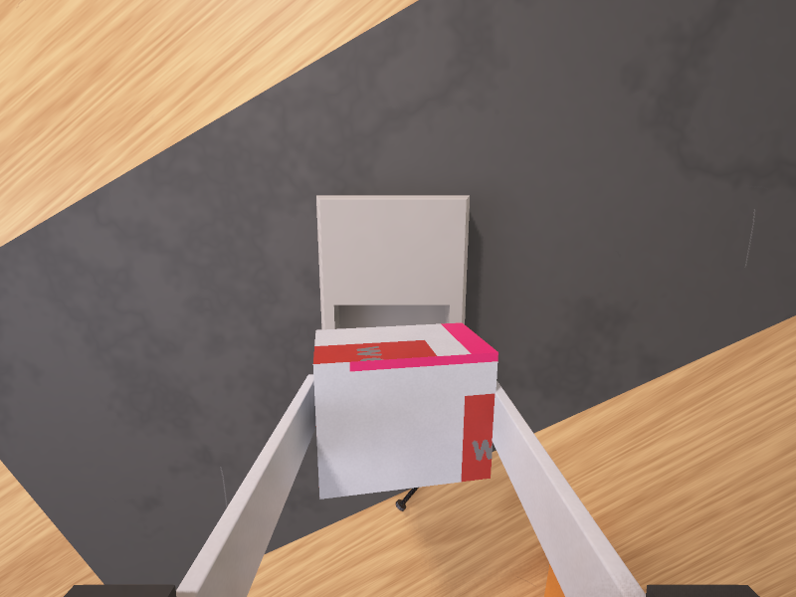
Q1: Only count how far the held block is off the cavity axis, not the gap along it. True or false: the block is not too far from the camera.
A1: True
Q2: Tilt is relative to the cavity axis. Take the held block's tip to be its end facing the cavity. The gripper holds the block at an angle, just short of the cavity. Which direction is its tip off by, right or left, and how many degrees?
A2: Left, 10 degrees
